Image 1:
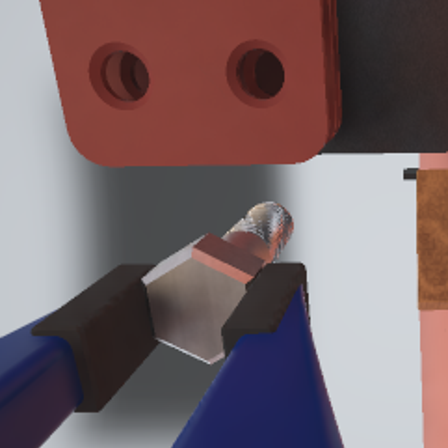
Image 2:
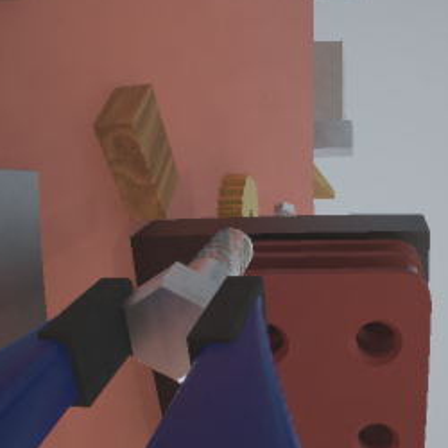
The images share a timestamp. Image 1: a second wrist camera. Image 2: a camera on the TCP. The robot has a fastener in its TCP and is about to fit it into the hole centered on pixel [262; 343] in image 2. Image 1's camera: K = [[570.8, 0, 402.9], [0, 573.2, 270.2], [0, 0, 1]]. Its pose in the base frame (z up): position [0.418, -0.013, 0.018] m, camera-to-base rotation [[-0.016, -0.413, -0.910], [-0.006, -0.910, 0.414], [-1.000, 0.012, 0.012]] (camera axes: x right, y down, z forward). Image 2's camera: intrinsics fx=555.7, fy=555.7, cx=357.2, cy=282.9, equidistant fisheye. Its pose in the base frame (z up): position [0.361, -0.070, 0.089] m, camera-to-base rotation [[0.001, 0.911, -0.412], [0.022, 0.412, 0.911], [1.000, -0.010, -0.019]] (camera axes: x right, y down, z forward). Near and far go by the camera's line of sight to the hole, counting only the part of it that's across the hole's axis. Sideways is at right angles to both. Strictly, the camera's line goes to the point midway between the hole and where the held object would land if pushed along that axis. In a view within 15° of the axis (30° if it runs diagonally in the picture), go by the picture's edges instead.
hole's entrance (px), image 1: x=258, y=74
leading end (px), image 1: x=271, y=224
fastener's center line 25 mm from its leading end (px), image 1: x=244, y=256
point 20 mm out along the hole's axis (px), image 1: x=236, y=77
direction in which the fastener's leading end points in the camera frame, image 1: [0.01, -0.35, 0.94]
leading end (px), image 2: x=232, y=249
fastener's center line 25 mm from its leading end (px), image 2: x=207, y=281
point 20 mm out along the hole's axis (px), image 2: x=250, y=375
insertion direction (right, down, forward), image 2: [0.01, -0.36, 0.93]
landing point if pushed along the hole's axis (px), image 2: x=243, y=234
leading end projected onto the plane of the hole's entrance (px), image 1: x=282, y=210

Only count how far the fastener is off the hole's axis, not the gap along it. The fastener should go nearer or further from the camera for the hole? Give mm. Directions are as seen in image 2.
Further, 29.0 mm.
